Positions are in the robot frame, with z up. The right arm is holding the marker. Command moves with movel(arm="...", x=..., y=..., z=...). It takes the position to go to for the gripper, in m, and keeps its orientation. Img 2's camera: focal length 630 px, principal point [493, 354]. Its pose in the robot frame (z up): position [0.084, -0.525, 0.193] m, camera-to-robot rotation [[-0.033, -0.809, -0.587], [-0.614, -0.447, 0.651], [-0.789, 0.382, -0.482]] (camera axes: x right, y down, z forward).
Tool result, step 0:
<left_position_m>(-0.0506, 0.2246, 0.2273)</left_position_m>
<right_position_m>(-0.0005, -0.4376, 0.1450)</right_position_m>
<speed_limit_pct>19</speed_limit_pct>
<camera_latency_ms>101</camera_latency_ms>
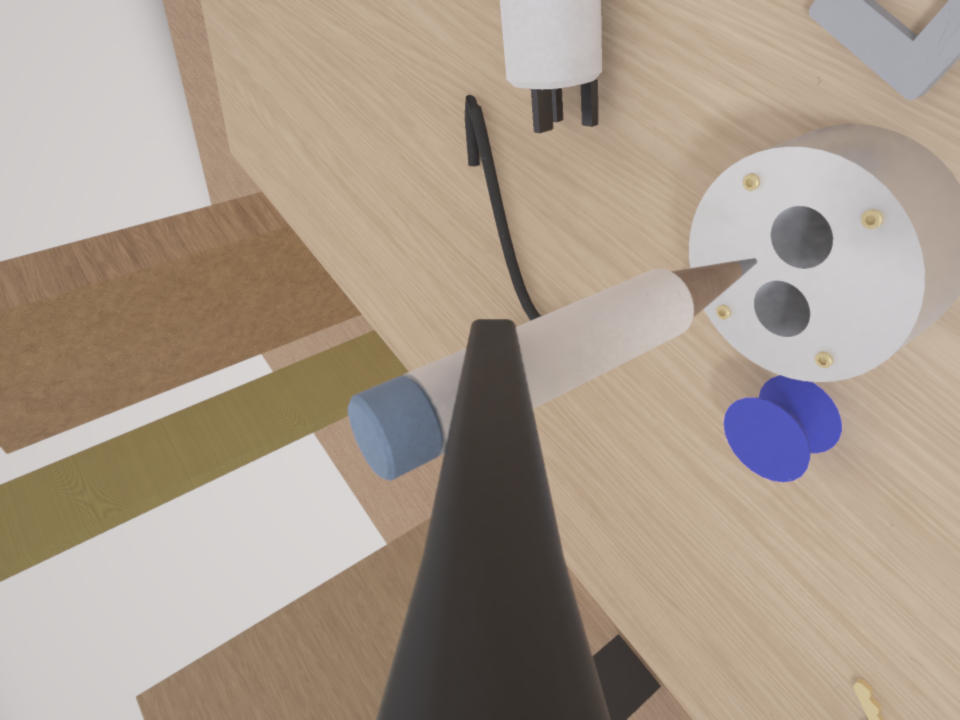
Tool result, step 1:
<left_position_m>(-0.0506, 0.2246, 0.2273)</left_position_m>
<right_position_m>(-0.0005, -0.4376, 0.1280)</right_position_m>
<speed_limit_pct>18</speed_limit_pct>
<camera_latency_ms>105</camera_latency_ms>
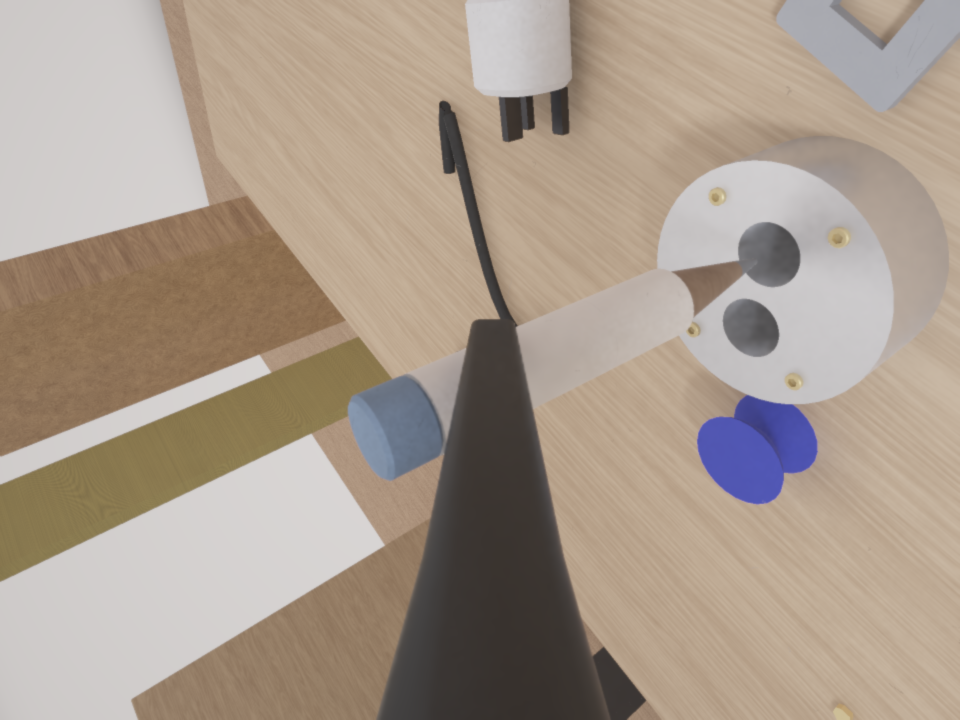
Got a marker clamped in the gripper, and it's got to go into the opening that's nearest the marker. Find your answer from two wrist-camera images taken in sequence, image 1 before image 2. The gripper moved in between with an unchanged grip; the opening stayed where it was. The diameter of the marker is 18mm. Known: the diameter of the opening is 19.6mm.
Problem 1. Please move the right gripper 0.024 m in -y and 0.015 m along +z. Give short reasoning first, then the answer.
Now at (-0.0005, -0.4376, 0.1280)
Move by (0.0000, -0.0240, 0.0150)
x: -0.0005 + 0.0000 = -0.0005
y: -0.4376 - 0.0240 = -0.4616
z: 0.1280 + 0.0150 = 0.1430
Answer: movel(arm="right", x=-0.0005, y=-0.4616, z=0.1430)
